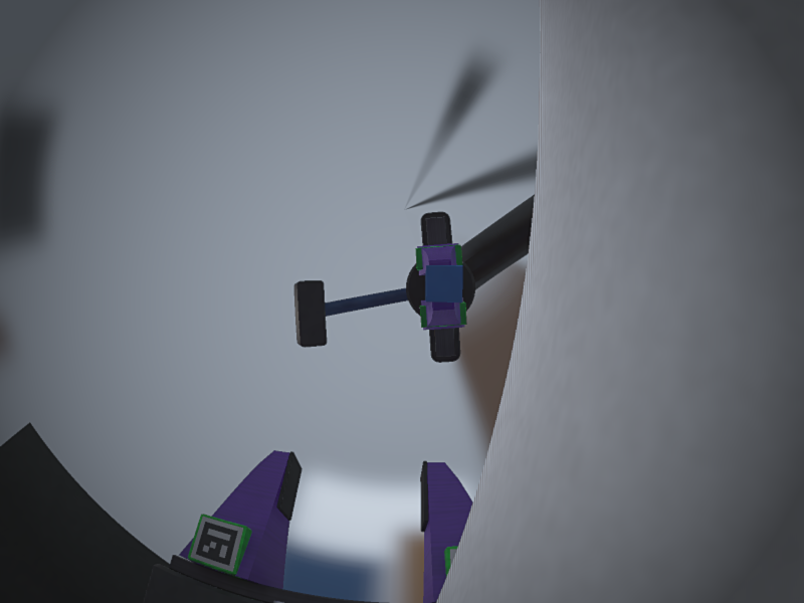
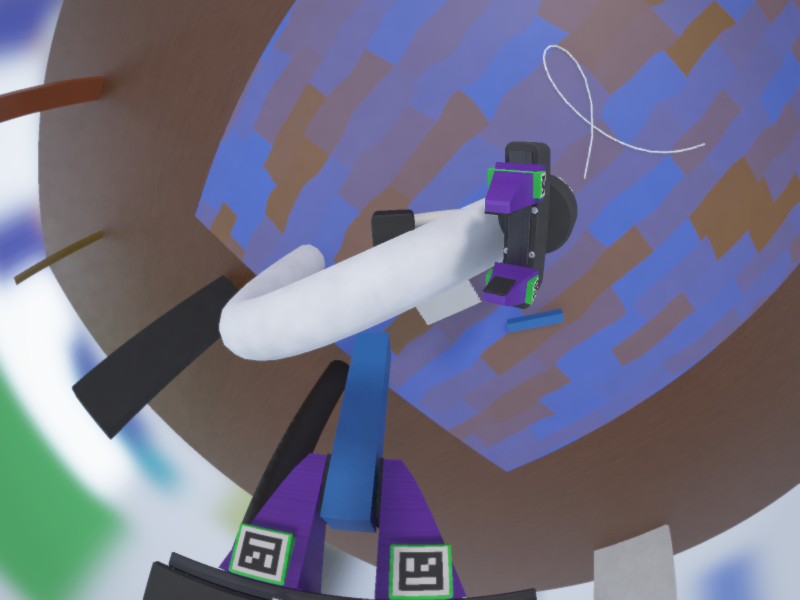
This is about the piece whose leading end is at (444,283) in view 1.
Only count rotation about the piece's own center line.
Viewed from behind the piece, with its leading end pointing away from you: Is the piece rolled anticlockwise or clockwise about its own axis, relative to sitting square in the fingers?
Anticlockwise
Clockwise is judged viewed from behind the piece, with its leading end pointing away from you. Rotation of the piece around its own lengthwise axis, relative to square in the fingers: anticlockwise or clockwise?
Anticlockwise
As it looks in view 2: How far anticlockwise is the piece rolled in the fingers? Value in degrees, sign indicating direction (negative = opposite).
5
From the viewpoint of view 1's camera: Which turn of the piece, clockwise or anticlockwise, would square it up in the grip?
Anticlockwise
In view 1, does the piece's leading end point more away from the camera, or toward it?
Toward
